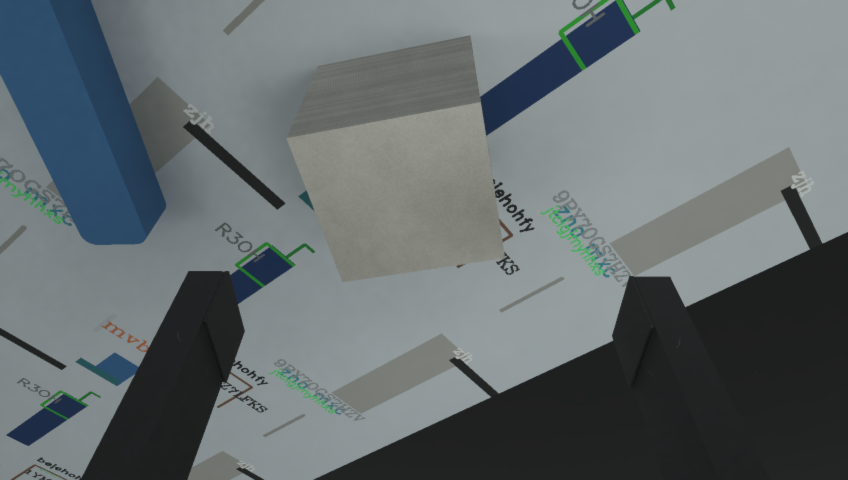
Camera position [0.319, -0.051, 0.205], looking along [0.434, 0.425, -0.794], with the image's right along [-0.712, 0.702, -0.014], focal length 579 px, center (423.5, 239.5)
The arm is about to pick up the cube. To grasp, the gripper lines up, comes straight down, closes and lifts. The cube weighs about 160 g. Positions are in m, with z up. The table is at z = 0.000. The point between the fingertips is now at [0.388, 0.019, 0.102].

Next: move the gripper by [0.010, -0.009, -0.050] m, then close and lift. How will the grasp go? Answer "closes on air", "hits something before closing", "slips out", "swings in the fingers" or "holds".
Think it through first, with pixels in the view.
Open fingertips: [239, 193] and [535, 196]
Their height above the table: 0.052 m
Way in: clear.
The fingers overlap it by 0.004 m from their tips.
Width at the pads: 0.059 m
Once gripped, the pads press on it about 10° from head-on.
Weight: about 160 g
Center of mass: [407, 157], 0.001 m horizontally from the middle of where it's gripped
The pads can hold that.
Answer: holds

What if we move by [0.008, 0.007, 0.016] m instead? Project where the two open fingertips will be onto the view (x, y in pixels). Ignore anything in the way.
[223, 381] and [622, 386]
